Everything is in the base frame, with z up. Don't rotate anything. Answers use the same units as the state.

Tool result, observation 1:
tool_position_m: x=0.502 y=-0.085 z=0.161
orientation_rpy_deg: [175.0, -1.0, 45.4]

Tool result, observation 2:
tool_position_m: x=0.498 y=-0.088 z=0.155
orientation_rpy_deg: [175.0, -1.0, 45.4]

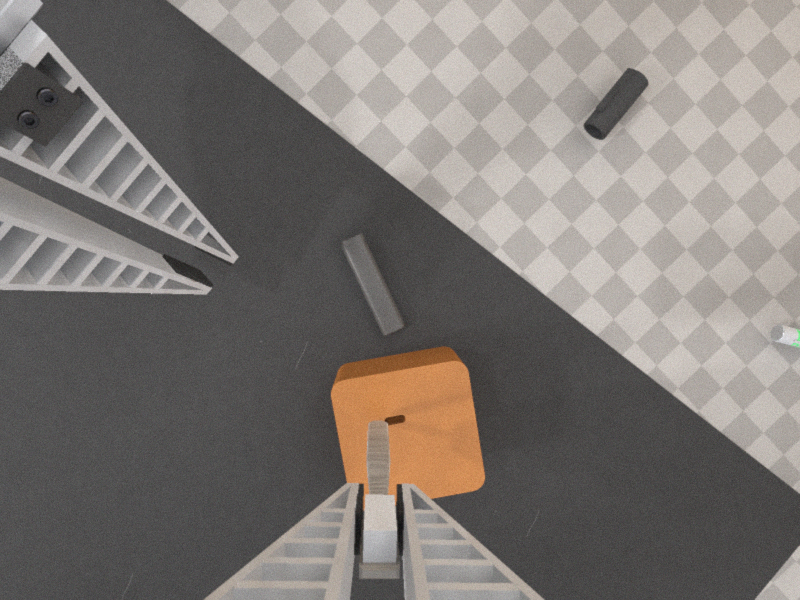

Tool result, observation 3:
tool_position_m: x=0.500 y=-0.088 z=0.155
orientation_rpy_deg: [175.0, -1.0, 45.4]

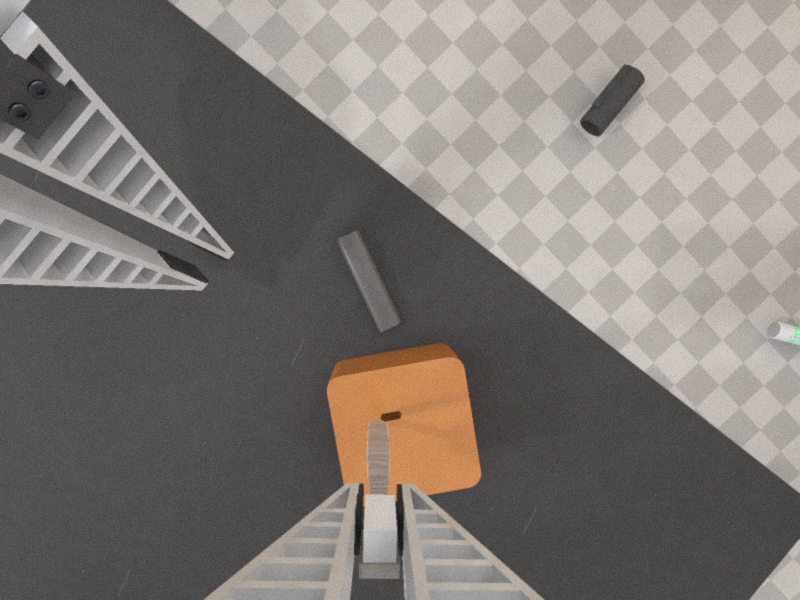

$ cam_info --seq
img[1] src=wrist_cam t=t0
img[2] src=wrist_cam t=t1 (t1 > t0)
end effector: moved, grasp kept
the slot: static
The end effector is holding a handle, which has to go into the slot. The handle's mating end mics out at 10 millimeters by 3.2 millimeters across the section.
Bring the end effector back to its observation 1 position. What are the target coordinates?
x=0.502 y=-0.085 z=0.161
